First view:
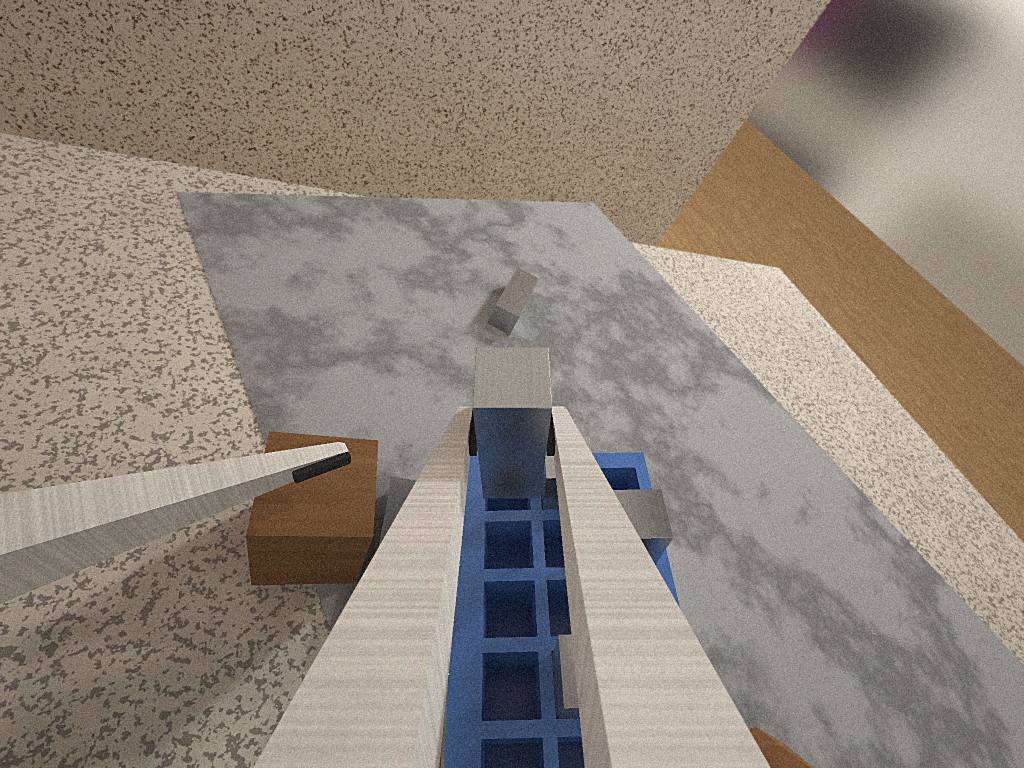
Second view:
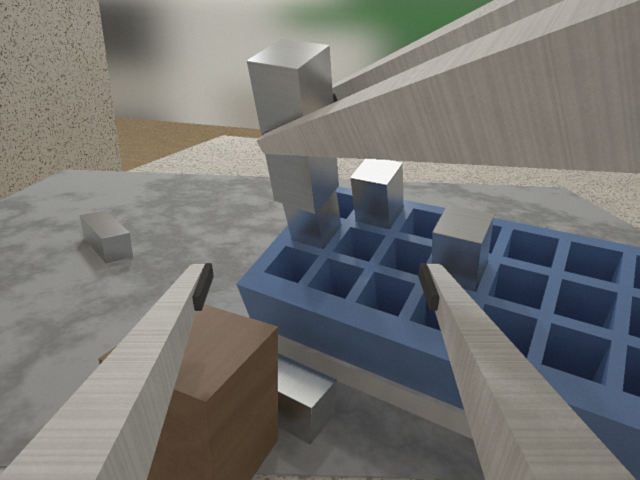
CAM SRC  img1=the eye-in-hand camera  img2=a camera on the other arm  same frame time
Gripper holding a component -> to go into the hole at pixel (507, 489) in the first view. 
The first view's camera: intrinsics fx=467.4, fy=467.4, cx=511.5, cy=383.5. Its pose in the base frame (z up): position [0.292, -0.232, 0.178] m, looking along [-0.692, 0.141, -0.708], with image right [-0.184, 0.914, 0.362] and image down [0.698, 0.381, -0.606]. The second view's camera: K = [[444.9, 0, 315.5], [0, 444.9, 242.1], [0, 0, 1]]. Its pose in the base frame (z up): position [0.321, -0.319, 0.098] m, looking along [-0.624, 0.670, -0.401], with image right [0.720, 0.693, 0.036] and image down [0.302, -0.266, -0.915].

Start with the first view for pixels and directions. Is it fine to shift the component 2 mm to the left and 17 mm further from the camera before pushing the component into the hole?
No. Swing the component's rear end 4 degrees further from the camera, pivoting on its tip. Then make that move, and slide it straight in.
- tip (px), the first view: (511, 472)
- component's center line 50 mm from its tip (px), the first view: (512, 388)
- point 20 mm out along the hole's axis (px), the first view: (507, 466)
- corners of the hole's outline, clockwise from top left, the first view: (485, 470), (528, 469), (530, 510), (484, 511)
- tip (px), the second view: (306, 193)
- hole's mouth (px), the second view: (291, 263)
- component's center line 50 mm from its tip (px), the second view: (290, 70)
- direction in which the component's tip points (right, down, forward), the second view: [0.09, 0.72, 0.69]
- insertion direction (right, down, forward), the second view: [0.15, 0.74, 0.66]
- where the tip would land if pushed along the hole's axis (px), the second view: (322, 270)
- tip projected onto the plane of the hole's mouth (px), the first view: (511, 525)
